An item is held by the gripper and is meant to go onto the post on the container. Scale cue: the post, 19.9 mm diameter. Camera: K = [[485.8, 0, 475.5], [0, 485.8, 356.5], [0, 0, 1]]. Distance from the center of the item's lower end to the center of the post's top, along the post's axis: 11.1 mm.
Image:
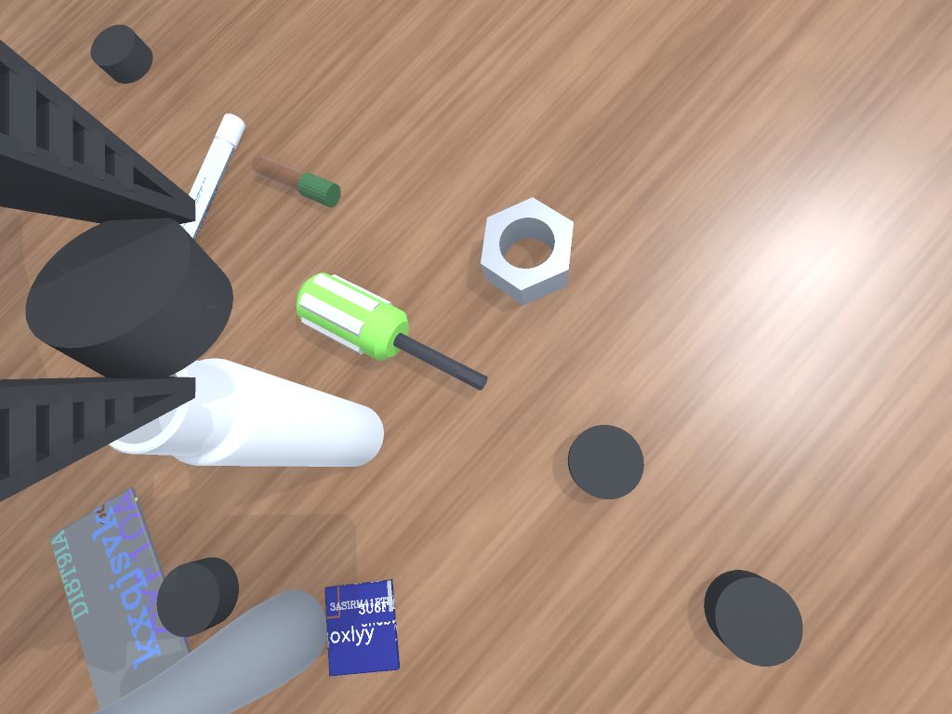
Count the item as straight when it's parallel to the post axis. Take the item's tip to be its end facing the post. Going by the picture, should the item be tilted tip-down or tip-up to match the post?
tip-up
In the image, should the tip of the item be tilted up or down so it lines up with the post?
up
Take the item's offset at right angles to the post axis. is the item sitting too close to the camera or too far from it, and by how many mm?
too close to the camera, 8.9 mm
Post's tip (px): (140,399)
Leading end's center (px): (163,318)
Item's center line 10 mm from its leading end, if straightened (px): (110,298)
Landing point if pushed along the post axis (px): (208,336)
